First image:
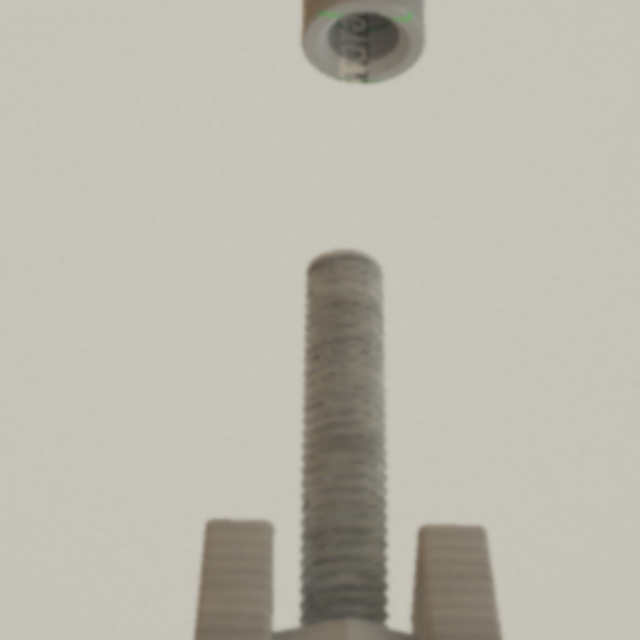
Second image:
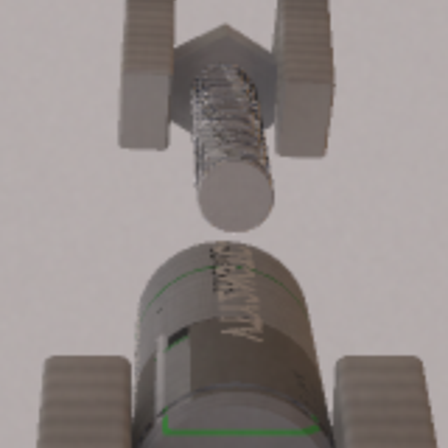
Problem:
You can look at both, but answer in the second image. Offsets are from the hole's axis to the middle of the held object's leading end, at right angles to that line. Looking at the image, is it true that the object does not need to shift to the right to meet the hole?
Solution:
Yes
